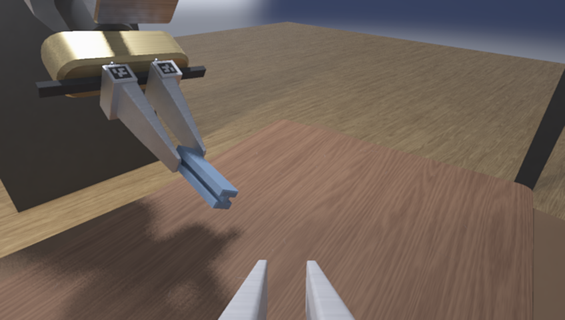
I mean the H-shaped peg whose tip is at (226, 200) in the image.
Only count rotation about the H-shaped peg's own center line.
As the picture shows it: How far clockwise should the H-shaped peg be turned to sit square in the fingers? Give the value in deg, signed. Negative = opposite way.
-27
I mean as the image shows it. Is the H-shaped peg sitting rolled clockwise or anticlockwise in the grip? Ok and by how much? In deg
Clockwise, 27 deg
